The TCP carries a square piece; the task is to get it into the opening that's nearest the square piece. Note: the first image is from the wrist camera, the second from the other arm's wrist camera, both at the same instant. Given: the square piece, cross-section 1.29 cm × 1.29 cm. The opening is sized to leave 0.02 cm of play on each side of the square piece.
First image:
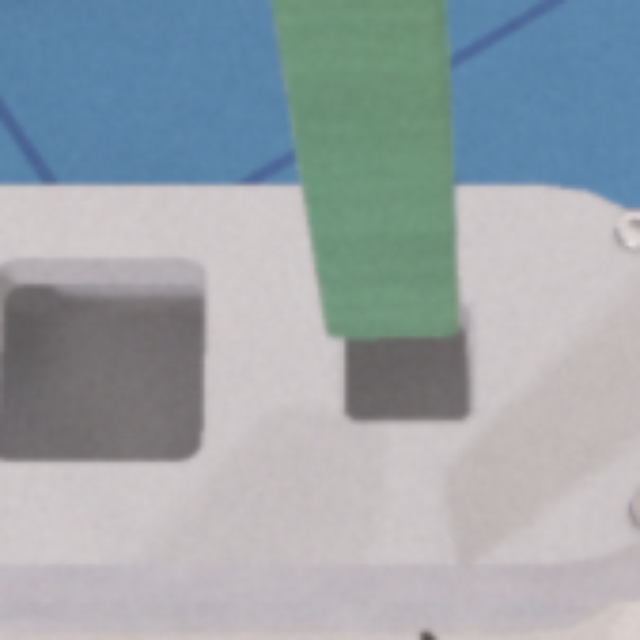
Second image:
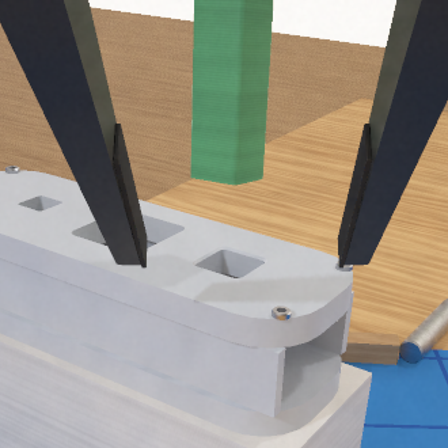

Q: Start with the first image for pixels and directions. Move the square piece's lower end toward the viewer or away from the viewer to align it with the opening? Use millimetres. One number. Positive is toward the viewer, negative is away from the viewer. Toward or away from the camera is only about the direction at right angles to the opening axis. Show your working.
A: The first image: bottom at [391, 278], opening at [407, 358]
The second image: bottom at [227, 178], opening at [230, 261]
Let g be the gap along the axis, d the offset away from the first image's camera, and s the offset to the right in the first image
s ≈ -2.2 mm
In the first image it looks 7.5 mm out along the axis: 0.34 g + 0.94 d + 0.01 s = 7.5
In the second image it looks 19.2 mm out along the axis: 0.91 g + 0.33 d - 0.25 s = 19.2
Solving: g = 20.2 mm, d = 0.7 mm
So: +0.7
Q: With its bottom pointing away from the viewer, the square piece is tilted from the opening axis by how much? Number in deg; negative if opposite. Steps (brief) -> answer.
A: Bottom at [391, 278]
30 mm back along its center line: [373, 100]
If it were straight, that would be at [399, 141]
The difference has a component of 41.3 px away from the viewer
At about 10.81 px/mm, that's 41.3 / 10.81 = 3.8 mm
Its back end leans asin(3.8 / 30) = 7° that way, so its bottom points toward the viewer
So: -7
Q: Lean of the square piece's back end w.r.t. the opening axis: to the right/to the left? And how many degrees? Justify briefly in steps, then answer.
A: Bottom at [391, 278]
30 mm back along its center line: [373, 100]
If it were straight, that would be at [399, 141]
The difference has a component of 29.1 px to the left
At about 12.01 px/mm, that's 29.1 / 12.01 = 2.4 mm
Its back end leans asin(2.4 / 30) = 5° that way, so its bottom points to the right
So: 5° left
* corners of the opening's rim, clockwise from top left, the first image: [343, 298], [469, 298], [472, 418], [343, 418]
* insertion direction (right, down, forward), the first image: [0.00, 0.36, 0.93]
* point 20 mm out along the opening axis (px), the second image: [232, 181]
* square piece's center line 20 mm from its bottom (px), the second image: [230, 85]
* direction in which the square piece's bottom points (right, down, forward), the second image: [-0.05, 0.89, 0.45]
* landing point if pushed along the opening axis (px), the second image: [225, 258]
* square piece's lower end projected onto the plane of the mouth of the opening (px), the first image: [387, 350]
